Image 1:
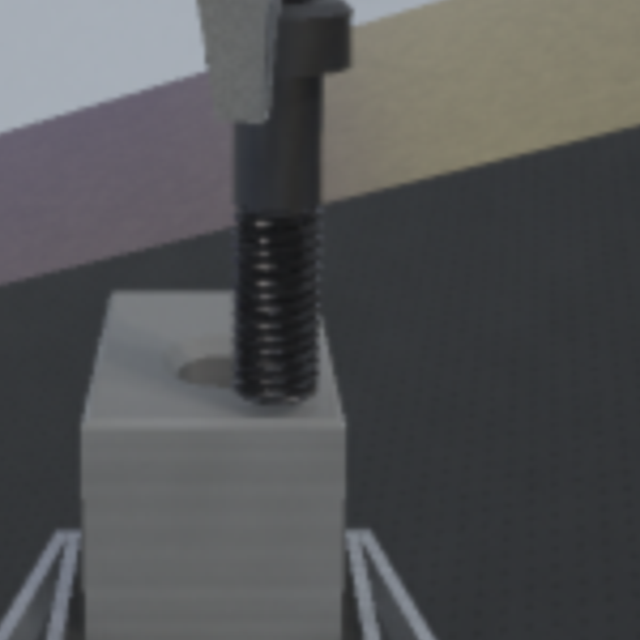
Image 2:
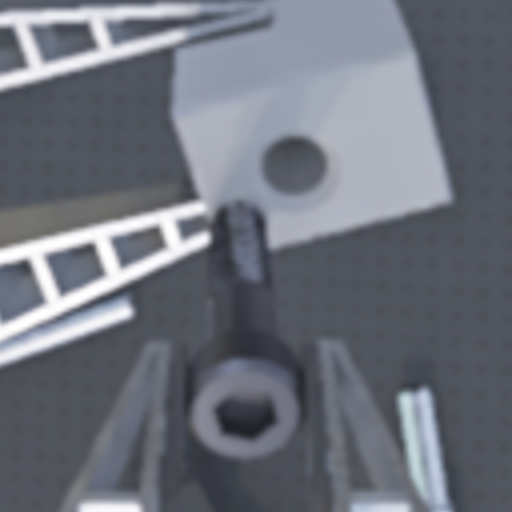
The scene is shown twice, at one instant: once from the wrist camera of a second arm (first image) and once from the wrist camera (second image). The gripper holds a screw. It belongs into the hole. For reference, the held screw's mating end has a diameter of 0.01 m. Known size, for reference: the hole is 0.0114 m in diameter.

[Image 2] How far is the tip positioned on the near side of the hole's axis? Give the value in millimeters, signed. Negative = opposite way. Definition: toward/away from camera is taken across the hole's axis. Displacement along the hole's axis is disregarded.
-7.8
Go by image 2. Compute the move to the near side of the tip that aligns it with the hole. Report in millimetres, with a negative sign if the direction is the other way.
7.8
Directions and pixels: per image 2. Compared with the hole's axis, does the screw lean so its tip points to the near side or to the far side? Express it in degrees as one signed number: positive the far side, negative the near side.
0
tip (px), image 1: (275, 387)
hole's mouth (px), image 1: (223, 359)
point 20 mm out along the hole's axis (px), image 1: (223, 201)
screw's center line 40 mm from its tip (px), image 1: (279, 35)
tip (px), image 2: (238, 224)
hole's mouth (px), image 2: (295, 172)
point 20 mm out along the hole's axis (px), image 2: (304, 241)
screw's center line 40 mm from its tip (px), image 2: (245, 393)
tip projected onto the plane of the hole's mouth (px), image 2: (237, 219)
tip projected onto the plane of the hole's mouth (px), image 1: (275, 402)
